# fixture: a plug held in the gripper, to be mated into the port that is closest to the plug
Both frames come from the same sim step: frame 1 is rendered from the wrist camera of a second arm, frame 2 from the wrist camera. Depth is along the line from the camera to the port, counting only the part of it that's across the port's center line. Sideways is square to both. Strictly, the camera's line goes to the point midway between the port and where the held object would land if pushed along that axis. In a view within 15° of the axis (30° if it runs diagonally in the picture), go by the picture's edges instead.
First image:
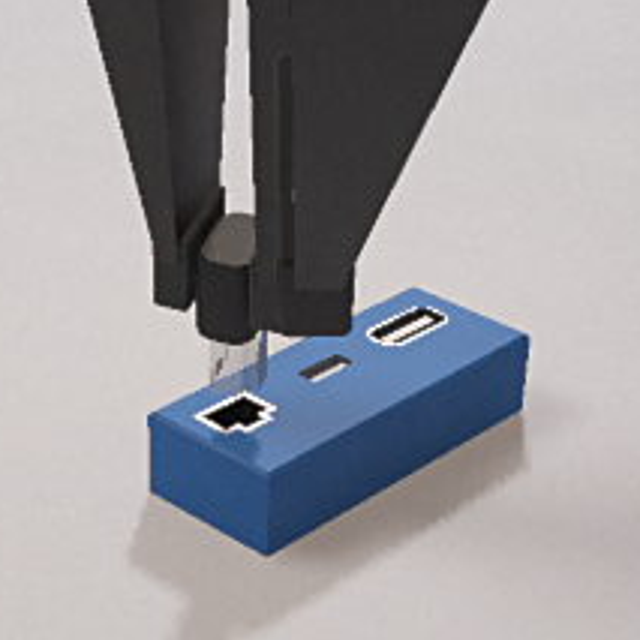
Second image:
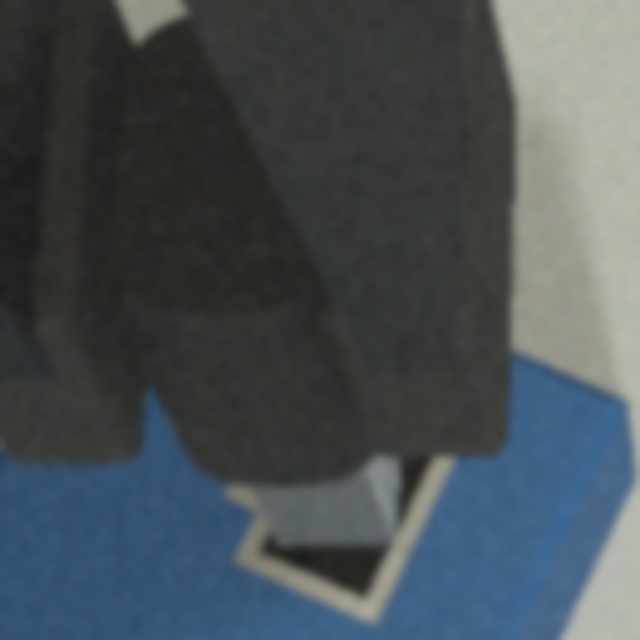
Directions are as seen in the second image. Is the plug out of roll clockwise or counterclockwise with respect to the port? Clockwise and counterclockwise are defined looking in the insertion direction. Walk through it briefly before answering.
Across its bottom, its midline runs from (264, 453) to (419, 450)
Matched to the port, that would run from (272, 424) to (411, 480)
So it's rolled about 25° counterclockwise
=> Counterclockwise
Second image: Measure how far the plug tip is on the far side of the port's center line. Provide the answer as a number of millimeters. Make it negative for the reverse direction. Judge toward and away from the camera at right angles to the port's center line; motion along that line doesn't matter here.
0.0
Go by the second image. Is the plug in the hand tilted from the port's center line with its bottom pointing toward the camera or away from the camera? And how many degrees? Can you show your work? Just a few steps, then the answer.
Bottom at (341, 452)
30 mm back along its center line: (231, 184)
If it were straight, that would be at (264, 284)
The difference has a component of 108.3 px away from the camera
At about 20.23 px/mm, that's 108.3 / 20.23 = 5.4 mm
Its tail end leans asin(5.4 / 30) = 10° that way, so its bottom points toward the camera
=> Toward, 10°
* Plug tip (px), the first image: (235, 378)
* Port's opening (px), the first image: (235, 412)
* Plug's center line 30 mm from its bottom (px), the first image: (236, 248)
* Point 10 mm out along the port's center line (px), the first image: (236, 367)
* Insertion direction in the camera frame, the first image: [-0.03, 0.82, 0.58]
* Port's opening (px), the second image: (356, 486)
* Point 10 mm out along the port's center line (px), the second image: (334, 441)
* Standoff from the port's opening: 7.5 mm
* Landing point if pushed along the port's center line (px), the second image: (357, 485)
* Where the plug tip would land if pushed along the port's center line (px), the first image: (234, 412)
